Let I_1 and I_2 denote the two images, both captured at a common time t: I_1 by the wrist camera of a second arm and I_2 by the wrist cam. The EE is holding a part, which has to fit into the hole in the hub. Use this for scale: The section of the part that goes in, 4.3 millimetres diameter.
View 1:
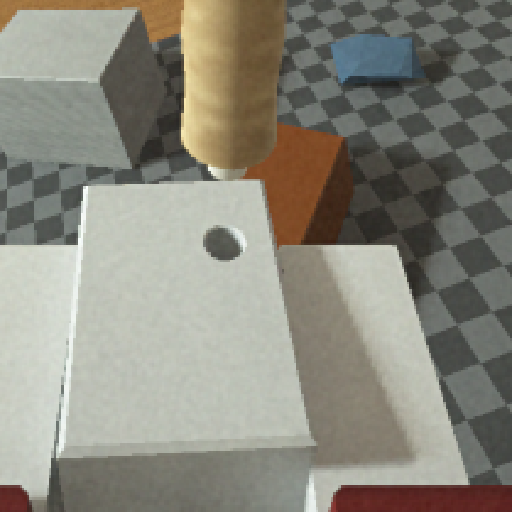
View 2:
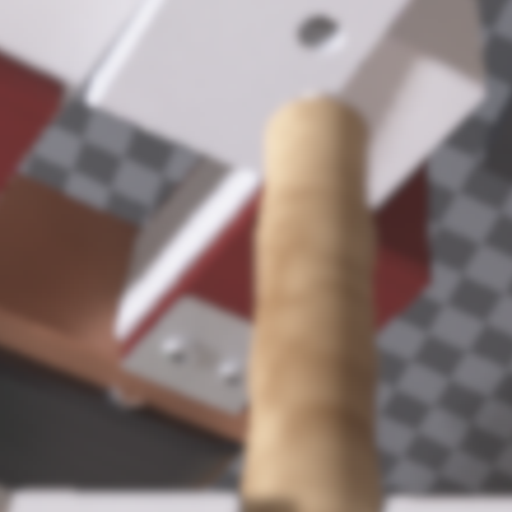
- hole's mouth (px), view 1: [224, 242]
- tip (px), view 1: [227, 166]
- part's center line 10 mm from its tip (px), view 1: [230, 93]
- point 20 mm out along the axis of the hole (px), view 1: [229, 106]
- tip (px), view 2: [318, 106]
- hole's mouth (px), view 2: [320, 34]
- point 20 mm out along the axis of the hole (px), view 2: [317, 164]
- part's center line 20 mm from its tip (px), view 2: [316, 260]
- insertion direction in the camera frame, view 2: [0.00, -0.53, 0.85]
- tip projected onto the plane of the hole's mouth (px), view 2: [320, 34]
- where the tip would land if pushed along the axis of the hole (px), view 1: [224, 242]
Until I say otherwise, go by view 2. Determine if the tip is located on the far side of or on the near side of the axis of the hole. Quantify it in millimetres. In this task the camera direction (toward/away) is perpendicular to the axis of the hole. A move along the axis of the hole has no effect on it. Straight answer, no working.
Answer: 0 mm
